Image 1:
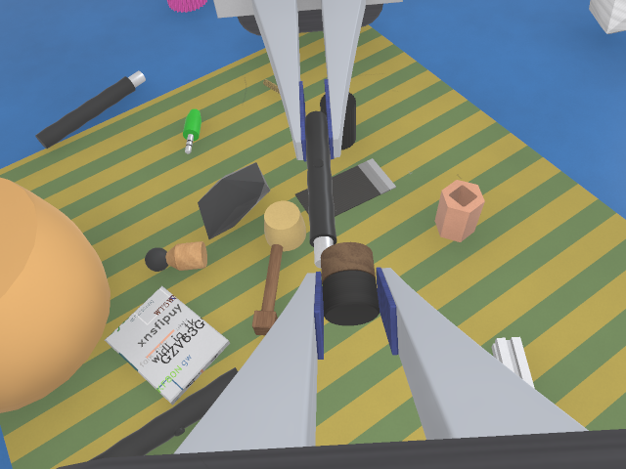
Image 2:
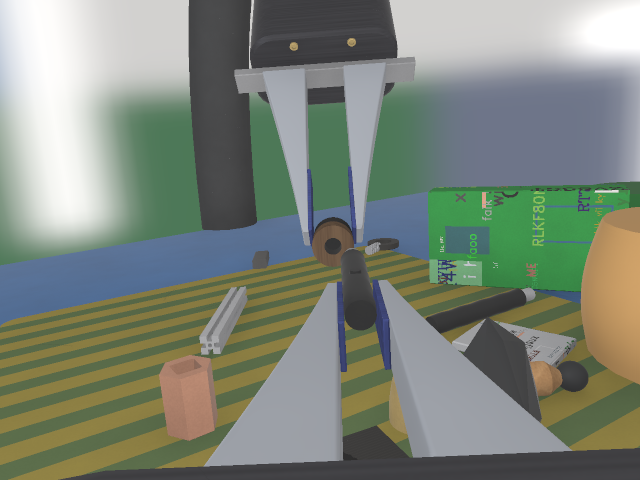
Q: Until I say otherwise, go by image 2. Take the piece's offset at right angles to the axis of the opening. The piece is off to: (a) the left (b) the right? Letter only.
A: b
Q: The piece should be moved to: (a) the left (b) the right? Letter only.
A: a
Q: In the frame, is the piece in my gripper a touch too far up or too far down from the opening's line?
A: down
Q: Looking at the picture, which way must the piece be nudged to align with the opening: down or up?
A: Up
